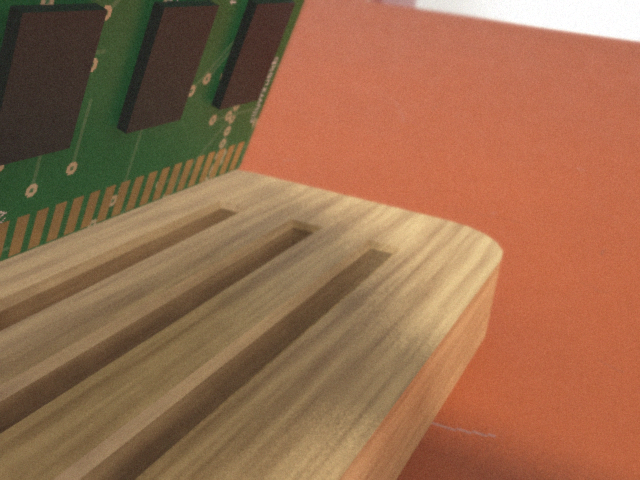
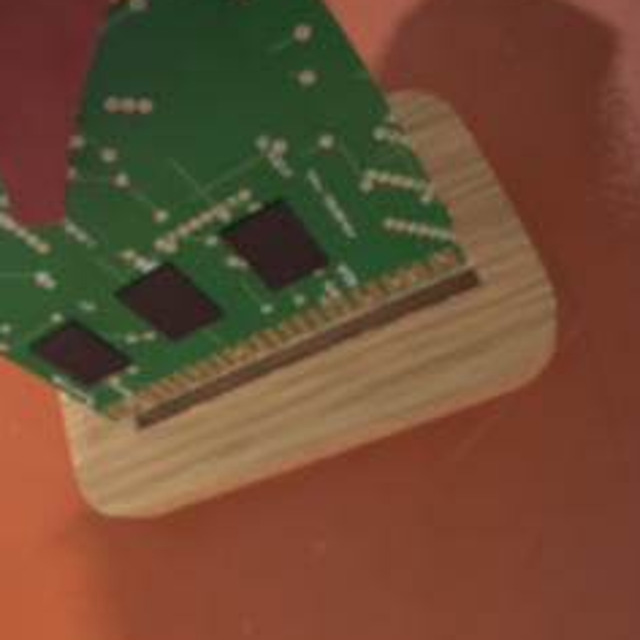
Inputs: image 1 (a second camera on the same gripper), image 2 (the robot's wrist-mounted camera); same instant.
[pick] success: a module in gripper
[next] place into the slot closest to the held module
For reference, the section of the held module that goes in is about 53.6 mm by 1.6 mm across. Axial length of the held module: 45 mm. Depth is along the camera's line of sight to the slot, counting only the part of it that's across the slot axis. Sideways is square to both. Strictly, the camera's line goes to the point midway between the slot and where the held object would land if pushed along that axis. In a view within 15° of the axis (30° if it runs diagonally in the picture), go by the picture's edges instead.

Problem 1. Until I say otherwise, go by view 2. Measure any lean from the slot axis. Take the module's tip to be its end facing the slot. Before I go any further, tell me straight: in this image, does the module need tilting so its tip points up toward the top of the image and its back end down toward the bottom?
Yes
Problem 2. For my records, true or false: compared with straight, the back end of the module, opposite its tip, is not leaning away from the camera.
False
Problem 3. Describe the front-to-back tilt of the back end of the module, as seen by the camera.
Leaning away from the camera
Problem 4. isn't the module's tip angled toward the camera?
yes
